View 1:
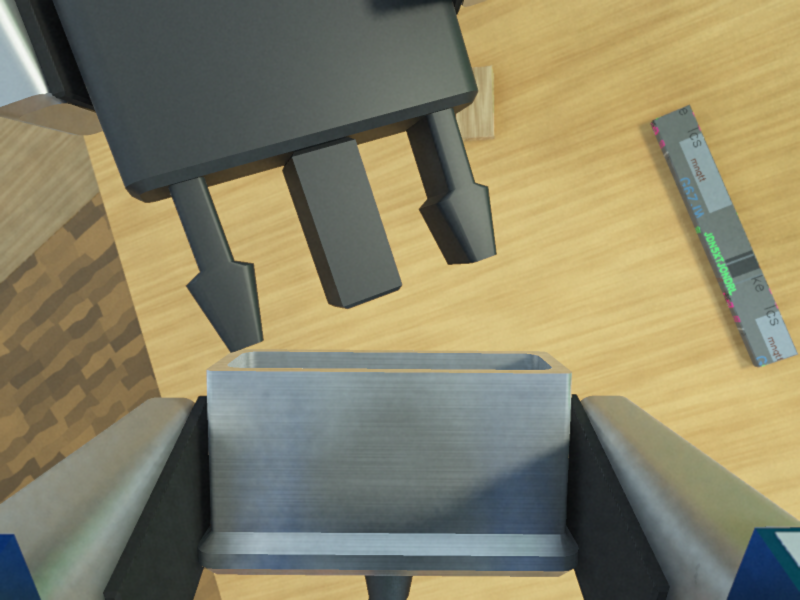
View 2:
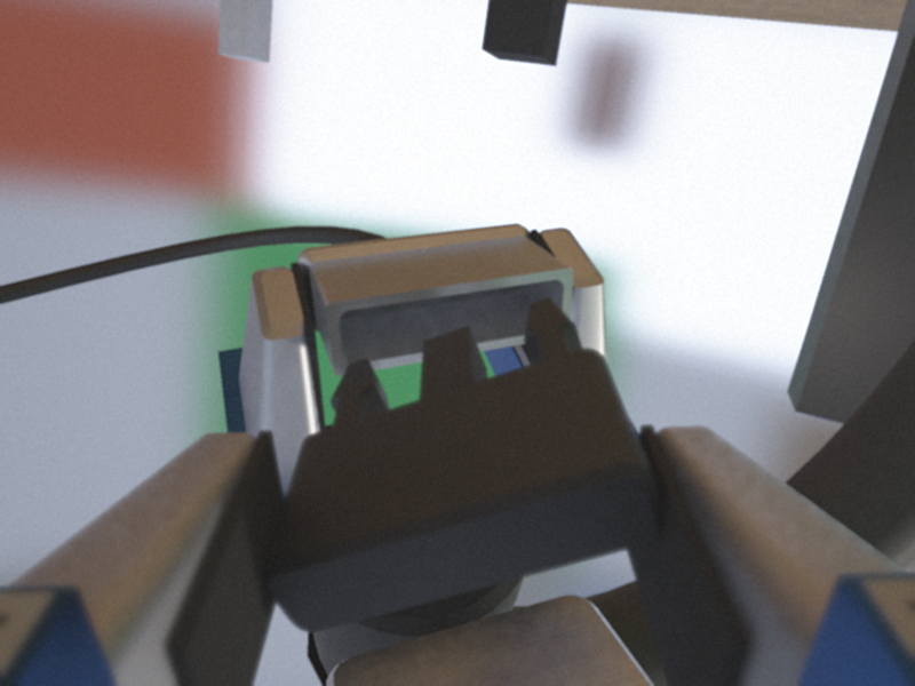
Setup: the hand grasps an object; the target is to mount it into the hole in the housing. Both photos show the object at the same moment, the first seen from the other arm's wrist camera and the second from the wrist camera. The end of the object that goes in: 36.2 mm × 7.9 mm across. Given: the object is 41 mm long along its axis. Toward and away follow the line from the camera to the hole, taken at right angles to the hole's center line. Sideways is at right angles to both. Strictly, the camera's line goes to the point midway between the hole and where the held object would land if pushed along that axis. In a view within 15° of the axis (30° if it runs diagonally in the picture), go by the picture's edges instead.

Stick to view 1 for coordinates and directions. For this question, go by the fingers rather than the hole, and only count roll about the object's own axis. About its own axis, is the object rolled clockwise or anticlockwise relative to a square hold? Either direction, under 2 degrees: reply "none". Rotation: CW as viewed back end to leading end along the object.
anticlockwise
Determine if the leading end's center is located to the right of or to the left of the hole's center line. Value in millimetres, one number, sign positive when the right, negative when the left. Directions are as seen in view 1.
-3.0
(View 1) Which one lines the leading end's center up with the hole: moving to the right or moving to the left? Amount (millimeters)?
3.0 mm right
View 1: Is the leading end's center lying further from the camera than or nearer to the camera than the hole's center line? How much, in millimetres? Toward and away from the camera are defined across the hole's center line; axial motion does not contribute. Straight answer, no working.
1.4 mm nearer
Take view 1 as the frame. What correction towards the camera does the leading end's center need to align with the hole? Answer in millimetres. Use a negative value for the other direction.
-1.4
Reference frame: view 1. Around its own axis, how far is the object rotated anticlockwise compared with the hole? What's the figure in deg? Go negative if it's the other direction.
20
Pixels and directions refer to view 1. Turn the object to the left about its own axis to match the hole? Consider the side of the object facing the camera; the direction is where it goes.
yes
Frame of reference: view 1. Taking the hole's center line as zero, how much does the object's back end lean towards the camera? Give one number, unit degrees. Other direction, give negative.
1
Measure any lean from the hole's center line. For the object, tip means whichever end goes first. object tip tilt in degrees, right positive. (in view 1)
18
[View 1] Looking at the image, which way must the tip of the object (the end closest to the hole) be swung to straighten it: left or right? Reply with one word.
left
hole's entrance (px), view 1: (390, 360)
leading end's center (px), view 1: (365, 298)
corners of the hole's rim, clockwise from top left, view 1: (223, 367), (244, 351), (536, 353), (555, 370)
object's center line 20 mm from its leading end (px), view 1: (308, 131)
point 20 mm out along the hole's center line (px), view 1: (391, 192)
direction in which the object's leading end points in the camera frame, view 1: [0.31, 0.94, 0.14]
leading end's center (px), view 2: (455, 353)
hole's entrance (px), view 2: (457, 320)
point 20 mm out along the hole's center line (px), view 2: (505, 379)
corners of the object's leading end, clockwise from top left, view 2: (346, 364), (551, 296), (566, 341), (367, 405)
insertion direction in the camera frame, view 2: [-0.32, -0.42, 0.85]
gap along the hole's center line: 7.6 mm
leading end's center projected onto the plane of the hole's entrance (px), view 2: (440, 332)
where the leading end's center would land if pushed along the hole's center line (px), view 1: (365, 362)
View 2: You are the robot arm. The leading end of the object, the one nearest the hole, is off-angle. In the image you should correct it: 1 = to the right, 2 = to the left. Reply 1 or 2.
2
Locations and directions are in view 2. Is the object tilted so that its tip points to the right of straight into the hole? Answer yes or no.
yes
